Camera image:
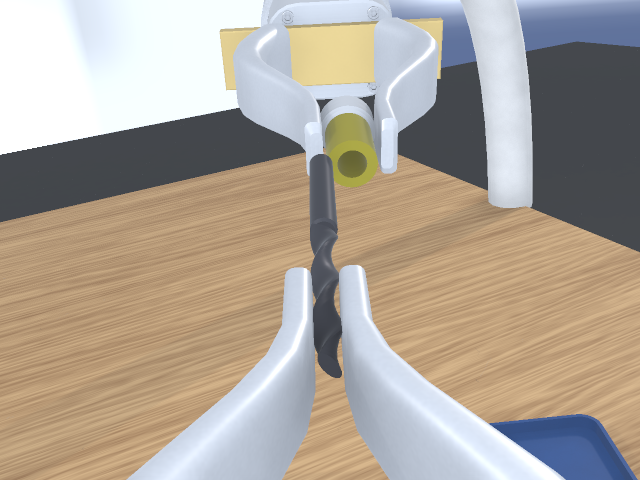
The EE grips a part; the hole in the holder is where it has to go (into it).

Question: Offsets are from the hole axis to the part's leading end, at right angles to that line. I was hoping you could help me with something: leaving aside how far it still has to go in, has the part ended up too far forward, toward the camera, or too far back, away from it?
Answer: forward
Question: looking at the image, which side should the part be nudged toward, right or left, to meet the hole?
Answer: right
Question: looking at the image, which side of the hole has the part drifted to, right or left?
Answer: left
